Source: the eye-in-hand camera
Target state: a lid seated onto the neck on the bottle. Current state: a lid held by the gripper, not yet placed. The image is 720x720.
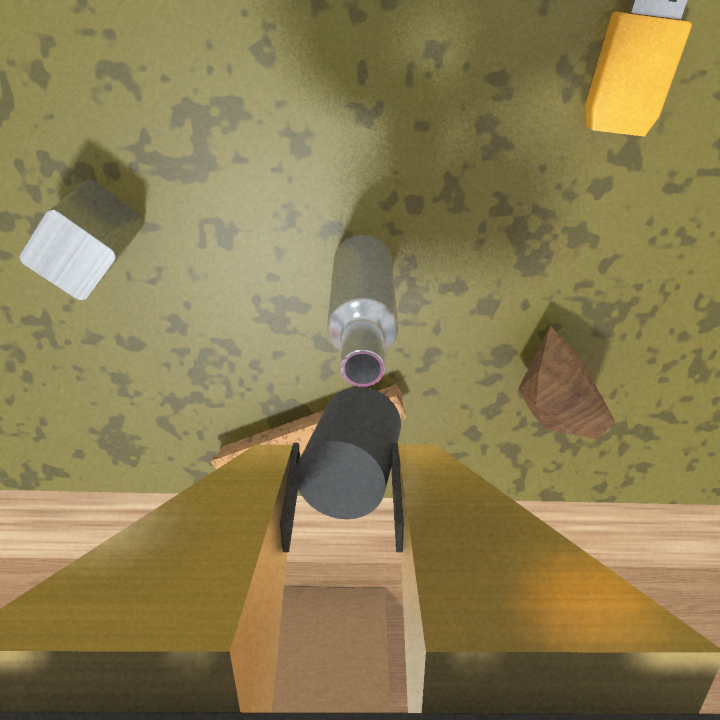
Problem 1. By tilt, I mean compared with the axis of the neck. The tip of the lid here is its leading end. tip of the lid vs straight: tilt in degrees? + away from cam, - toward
+10°
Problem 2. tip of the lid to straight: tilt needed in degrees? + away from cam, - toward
-10°
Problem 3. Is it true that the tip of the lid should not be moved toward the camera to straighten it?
No
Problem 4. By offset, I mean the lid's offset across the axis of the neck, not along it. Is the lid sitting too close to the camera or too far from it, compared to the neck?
Too close
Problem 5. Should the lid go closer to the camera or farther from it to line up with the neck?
Farther
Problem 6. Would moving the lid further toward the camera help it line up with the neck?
No
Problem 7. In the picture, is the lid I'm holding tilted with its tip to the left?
No
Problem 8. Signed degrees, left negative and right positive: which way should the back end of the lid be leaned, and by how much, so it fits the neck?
+10°
